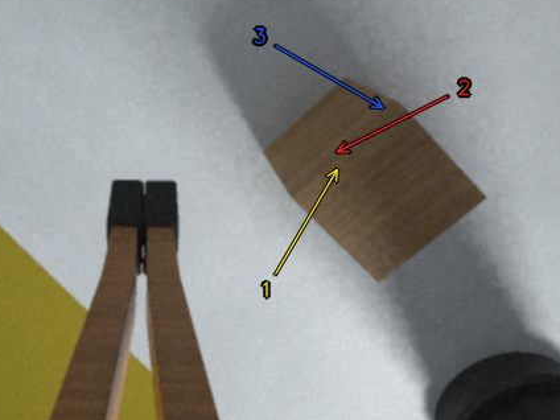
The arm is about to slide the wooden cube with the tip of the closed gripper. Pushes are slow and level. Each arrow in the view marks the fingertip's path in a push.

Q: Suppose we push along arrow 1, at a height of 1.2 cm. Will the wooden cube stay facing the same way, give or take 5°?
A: Yes

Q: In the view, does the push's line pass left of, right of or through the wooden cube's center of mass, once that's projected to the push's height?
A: Through it

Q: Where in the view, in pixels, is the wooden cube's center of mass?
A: (360, 172)

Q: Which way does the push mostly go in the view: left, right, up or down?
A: up
